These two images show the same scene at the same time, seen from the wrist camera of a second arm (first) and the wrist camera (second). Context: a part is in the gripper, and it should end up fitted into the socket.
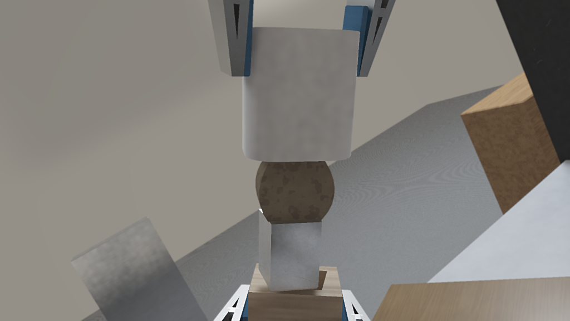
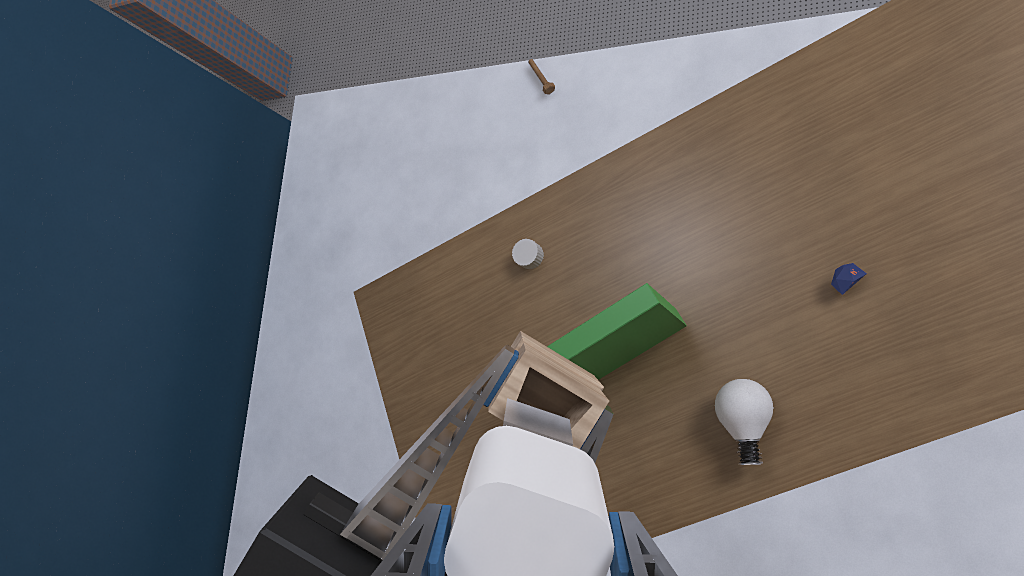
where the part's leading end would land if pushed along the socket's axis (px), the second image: (531, 424)
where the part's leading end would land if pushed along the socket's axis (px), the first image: (290, 288)
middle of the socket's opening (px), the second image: (548, 406)
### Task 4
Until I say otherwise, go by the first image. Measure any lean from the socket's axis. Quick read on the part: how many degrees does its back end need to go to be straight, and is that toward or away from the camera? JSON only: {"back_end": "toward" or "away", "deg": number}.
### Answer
{"back_end": "away", "deg": 6}
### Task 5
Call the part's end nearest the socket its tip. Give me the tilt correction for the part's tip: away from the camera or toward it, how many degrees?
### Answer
Toward the camera, 6°
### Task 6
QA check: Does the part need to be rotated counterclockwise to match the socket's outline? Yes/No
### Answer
No
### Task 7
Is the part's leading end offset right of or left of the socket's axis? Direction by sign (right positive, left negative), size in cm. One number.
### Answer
-0.22
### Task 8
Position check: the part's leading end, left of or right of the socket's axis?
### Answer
left
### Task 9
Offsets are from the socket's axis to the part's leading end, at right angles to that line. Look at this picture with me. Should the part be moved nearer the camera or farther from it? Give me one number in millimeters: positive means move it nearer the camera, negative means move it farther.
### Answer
-9.4 mm
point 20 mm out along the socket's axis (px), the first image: (297, 234)
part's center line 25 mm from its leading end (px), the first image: (292, 223)
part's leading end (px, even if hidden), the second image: (531, 426)
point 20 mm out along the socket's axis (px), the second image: (552, 417)
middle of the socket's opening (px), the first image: (295, 278)
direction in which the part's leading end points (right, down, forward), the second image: [0.05, -0.12, 0.99]
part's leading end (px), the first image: (290, 279)
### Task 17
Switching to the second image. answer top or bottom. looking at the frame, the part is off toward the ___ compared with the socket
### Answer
bottom
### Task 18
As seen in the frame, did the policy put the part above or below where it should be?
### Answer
Below
